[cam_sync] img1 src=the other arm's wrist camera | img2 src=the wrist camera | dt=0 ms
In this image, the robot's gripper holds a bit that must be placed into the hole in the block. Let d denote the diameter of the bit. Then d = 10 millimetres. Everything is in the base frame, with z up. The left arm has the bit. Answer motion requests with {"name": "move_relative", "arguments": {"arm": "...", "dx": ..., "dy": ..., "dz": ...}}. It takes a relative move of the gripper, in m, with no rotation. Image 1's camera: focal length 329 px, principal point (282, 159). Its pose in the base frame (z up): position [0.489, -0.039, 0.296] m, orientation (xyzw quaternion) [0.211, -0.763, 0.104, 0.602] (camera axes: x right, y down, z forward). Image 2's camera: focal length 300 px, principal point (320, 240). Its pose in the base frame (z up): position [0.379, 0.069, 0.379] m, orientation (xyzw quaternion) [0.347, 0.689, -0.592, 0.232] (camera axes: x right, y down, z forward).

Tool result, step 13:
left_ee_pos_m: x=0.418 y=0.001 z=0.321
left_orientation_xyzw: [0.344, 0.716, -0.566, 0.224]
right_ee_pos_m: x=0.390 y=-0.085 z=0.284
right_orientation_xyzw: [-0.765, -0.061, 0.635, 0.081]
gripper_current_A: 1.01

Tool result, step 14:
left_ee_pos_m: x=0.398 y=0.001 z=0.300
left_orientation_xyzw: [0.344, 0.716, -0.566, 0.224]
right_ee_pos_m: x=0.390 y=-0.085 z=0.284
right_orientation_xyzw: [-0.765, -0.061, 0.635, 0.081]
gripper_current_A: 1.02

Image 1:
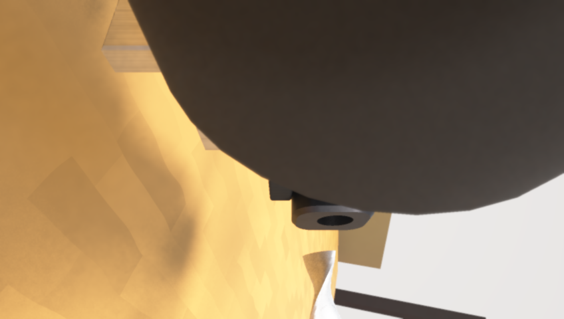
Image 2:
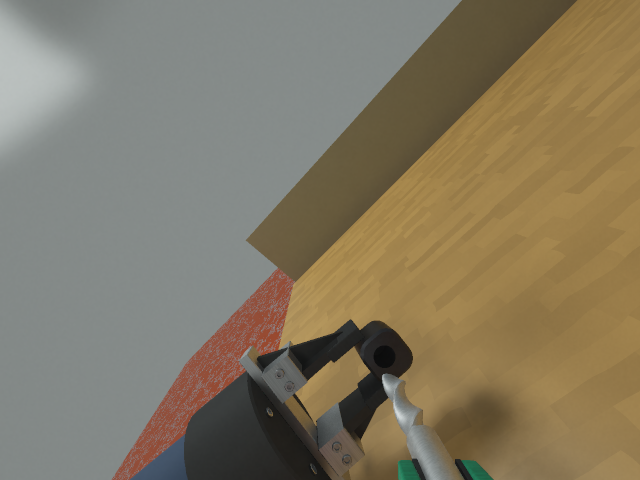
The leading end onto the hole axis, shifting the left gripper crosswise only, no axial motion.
{"name": "move_relative", "arguments": {"arm": "left", "dx": -0.005, "dy": -0.001, "dz": 0.005}}
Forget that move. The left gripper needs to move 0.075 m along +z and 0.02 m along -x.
{"name": "move_relative", "arguments": {"arm": "left", "dx": -0.020, "dy": 0.000, "dz": 0.075}}
